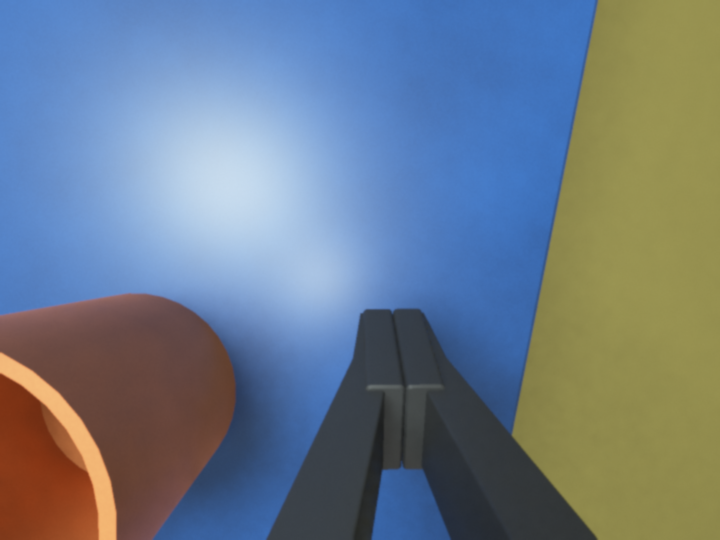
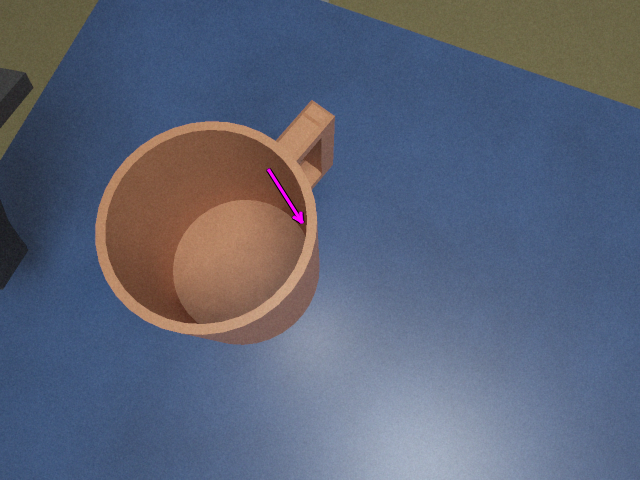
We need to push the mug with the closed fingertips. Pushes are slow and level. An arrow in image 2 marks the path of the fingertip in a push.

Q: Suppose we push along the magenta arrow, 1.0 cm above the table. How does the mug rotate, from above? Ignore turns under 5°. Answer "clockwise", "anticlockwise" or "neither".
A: clockwise

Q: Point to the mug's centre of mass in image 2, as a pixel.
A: (240, 242)
